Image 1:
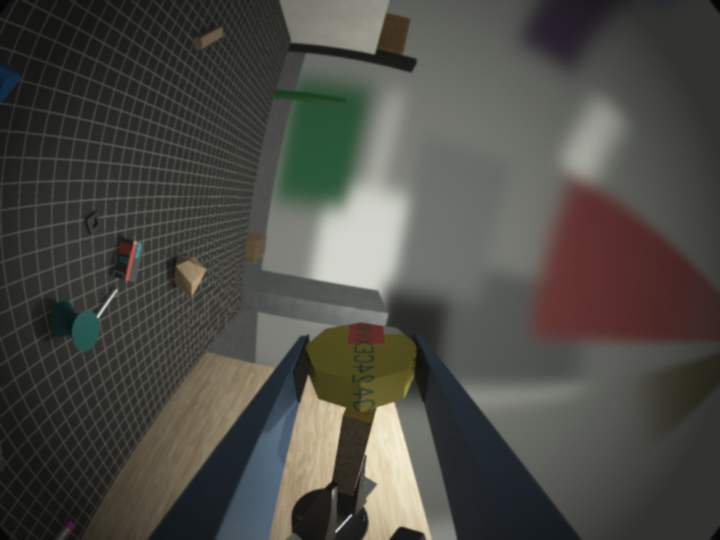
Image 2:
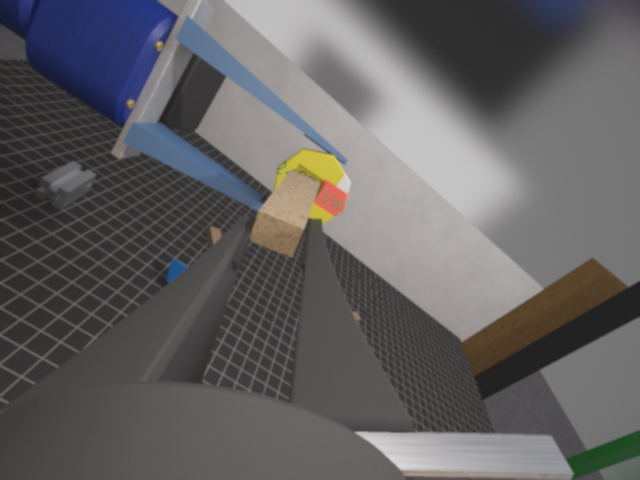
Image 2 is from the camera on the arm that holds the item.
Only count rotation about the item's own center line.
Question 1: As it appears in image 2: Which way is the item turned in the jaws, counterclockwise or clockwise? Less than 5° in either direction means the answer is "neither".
Clockwise
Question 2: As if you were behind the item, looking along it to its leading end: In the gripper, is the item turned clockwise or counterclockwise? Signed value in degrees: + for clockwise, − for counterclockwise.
+21
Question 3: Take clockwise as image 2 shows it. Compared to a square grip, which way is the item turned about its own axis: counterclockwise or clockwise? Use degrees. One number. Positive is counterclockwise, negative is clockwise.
-21
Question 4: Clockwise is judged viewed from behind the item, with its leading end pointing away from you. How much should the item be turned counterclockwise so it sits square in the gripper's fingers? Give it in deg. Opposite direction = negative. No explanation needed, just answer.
+21
